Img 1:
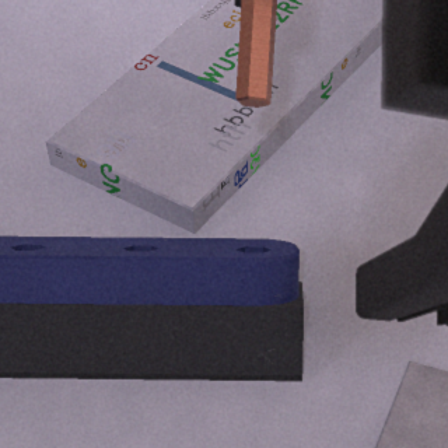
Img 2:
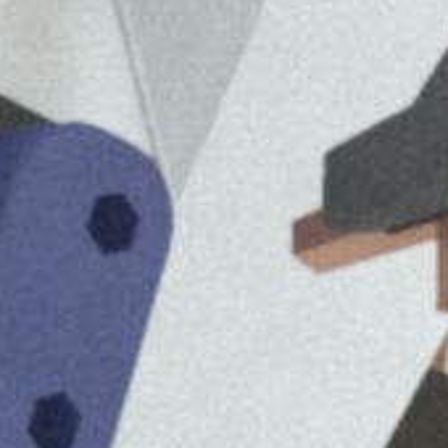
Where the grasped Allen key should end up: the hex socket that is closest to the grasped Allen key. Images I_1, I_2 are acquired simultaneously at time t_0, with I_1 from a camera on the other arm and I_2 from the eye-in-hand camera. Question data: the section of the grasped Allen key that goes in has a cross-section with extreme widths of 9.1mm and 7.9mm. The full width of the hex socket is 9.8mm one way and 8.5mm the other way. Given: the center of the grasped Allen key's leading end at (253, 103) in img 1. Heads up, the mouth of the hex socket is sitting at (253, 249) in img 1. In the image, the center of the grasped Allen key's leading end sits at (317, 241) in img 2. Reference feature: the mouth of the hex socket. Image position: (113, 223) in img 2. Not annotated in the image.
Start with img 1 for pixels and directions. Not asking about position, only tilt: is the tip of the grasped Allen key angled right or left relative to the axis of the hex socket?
Left
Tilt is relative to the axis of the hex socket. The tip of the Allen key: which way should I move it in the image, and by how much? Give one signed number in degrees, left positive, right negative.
-3°
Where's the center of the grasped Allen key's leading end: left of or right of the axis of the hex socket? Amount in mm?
0.3 mm left
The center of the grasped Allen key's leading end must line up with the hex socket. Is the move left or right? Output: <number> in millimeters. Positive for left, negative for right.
-0.3
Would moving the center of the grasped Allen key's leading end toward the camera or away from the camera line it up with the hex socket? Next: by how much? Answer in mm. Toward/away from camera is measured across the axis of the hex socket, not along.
5.8 mm away
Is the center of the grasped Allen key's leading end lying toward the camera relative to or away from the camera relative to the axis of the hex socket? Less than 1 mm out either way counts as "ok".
Toward
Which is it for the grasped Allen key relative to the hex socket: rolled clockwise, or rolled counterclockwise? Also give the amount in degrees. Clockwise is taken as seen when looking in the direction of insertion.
15° counterclockwise
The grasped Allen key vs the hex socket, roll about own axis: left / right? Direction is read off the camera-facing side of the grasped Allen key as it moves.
Right
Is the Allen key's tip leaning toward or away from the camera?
It's leaning toward the camera.
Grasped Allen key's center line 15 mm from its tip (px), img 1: (257, 41)
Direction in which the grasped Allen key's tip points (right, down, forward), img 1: [-0.06, 0.99, 0.09]
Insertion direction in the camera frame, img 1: [-0.01, 0.92, 0.40]
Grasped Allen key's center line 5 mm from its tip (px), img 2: (334, 235)
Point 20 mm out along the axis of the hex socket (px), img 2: (201, 223)
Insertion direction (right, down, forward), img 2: [-0.63, -0.13, 0.77]
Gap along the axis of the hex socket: 37.2 mm
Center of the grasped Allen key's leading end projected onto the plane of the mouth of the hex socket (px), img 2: (143, 239)
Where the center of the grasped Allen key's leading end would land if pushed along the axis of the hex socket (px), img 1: (252, 253)
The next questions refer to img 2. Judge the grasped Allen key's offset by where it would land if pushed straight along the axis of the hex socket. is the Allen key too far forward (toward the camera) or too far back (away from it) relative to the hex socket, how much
too far back, 5.4 mm
